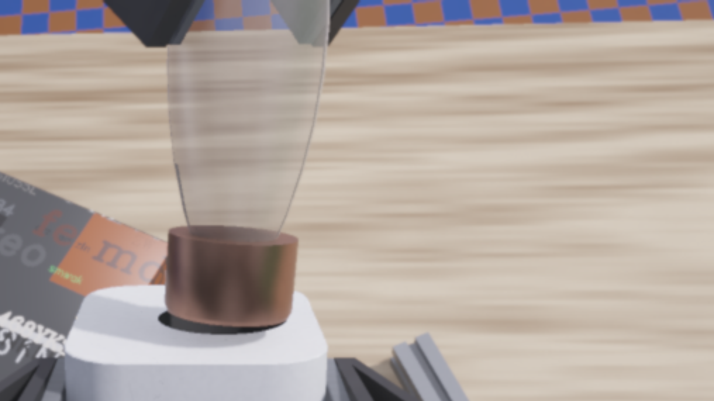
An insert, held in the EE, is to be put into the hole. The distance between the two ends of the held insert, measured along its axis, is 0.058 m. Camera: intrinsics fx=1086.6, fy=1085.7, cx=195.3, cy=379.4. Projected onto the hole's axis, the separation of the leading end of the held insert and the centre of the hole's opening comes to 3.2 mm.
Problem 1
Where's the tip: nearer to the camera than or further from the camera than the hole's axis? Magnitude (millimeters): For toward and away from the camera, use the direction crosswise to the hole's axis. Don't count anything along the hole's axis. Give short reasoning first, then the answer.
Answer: Tip at x=227, y=312, hole at x=222, y=317
Gap along the axis ≈ 3.2 mm
Pushed straight in, it lands at x=227, y=336
Its miss has a component of 18.4 px nearer to the camera
Scale that way ≈ 1.91 px/mm
Offset = 18.4 / 1.91 = 9.6 mm
Answer: Nearer, 9.6 mm

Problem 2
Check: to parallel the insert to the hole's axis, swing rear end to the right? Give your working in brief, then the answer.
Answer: Tip at x=227, y=312
30 mm back along its center line: x=245, y=68
If it were straight, that would be at x=229, y=68
The difference has a component of 15.9 px to the right
At about 8.36 px/mm, that's 15.9 / 8.36 = 1.9 mm
Its rear end leans asin(1.9 / 30) = 4° that way, so its tip points to the left
Answer: No

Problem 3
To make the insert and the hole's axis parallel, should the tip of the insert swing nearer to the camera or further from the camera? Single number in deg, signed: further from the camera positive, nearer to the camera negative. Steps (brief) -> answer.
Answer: If it were straight, the insert would be seen about 76° from end-on
It's seen about 78° from end-on
Its rear end leans 78 - 76 = 2° further from the camera, so its tip points nearer to the camera
Answer: 2

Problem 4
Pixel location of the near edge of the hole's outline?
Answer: x=222, y=334
